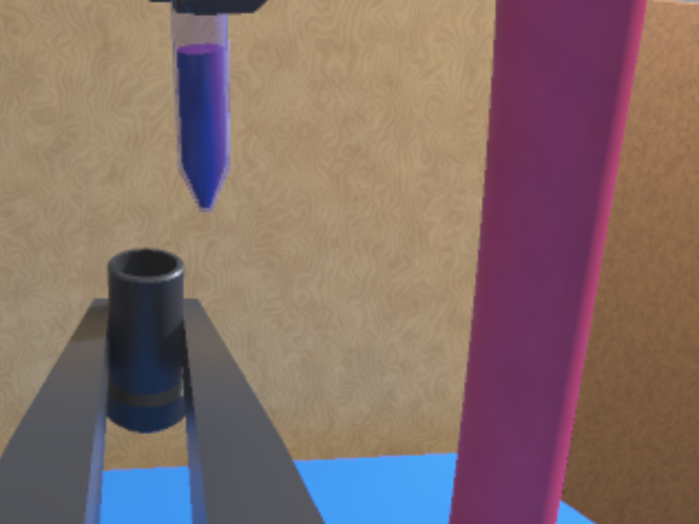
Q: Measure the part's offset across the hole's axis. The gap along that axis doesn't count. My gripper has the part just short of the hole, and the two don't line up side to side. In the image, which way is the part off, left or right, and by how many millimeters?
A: Right, 10.3 mm

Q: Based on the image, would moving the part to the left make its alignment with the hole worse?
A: No

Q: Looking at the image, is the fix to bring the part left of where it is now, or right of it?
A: The fix is to bring it left.

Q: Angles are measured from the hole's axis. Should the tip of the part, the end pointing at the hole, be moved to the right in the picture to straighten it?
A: No

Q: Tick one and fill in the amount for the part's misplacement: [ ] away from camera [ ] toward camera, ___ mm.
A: Away from camera, 5.1 mm

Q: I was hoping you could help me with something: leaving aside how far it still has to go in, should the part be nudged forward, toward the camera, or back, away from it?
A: forward

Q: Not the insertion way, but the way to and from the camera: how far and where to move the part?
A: 5.1 mm closer to the camera
